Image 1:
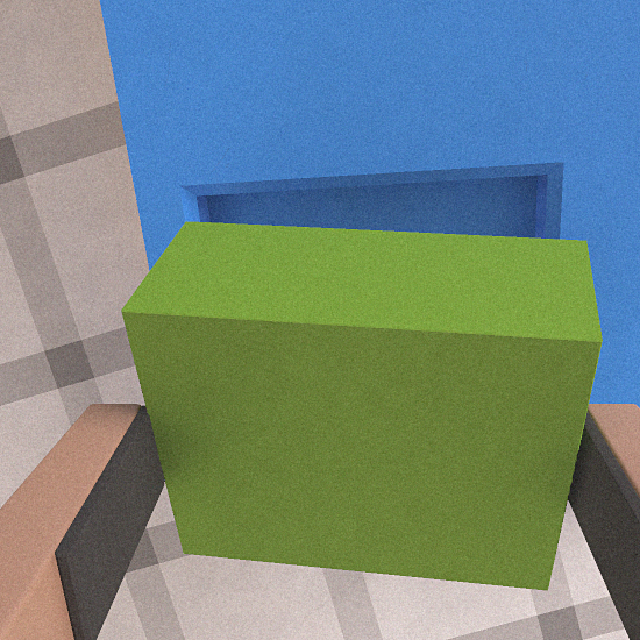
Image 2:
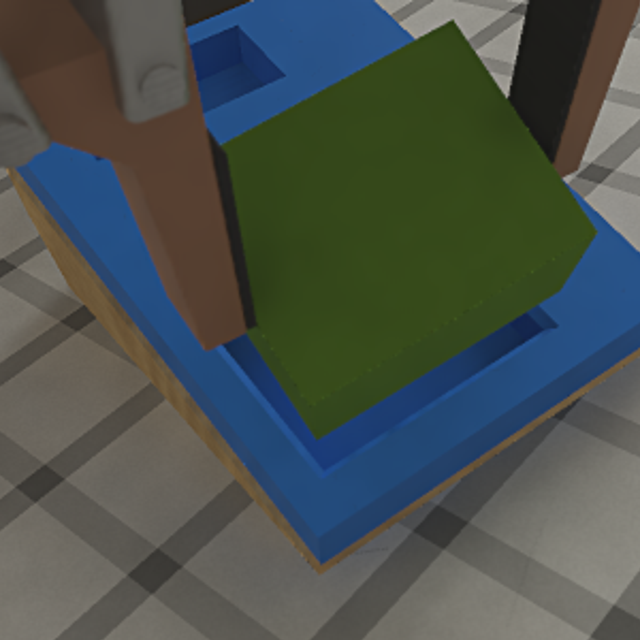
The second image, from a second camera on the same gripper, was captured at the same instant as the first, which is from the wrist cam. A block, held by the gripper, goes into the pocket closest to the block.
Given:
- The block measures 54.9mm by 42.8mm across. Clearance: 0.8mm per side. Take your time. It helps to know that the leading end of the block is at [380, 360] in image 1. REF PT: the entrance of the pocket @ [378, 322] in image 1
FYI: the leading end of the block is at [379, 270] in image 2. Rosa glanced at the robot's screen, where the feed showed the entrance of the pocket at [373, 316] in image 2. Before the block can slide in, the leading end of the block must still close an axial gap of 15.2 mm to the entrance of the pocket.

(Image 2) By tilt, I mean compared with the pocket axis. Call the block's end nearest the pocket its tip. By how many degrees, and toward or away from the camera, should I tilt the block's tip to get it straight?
16 degrees, toward the camera.
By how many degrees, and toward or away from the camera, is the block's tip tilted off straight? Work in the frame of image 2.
16 degrees, away from the camera.
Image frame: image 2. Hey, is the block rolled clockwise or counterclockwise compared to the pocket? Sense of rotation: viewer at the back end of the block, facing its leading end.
Clockwise
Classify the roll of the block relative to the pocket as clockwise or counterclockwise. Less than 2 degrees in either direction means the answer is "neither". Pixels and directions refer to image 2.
Clockwise
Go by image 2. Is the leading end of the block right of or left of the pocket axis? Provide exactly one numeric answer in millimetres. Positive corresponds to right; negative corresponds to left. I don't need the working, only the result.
0.8
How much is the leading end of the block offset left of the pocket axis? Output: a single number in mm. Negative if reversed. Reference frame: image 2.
-0.8
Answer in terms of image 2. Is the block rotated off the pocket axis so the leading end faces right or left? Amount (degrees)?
Left, 1 degree
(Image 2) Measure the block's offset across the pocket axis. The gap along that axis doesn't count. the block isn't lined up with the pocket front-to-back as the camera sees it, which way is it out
forward, toward the camera
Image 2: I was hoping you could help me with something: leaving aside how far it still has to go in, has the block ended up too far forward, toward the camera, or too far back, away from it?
forward
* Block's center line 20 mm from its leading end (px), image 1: [361, 444]
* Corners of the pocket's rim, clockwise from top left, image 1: [193, 198], [550, 176], [538, 430], [231, 446]
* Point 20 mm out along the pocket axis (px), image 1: [380, 363]
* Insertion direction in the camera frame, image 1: [0.00, -0.45, 0.89]
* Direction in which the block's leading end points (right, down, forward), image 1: [0.14, -0.65, 0.75]
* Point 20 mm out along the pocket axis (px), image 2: [375, 248]
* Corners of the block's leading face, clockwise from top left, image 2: [190, 248], [437, 110], [560, 291], [316, 441]
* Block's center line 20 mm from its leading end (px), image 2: [383, 218]
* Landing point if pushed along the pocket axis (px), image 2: [377, 320]
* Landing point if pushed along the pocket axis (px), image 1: [378, 329]
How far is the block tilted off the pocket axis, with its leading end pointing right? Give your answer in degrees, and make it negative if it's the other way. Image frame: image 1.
9
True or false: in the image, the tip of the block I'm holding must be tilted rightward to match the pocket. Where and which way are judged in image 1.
False
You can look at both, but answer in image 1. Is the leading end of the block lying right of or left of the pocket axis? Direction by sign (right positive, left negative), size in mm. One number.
0.1
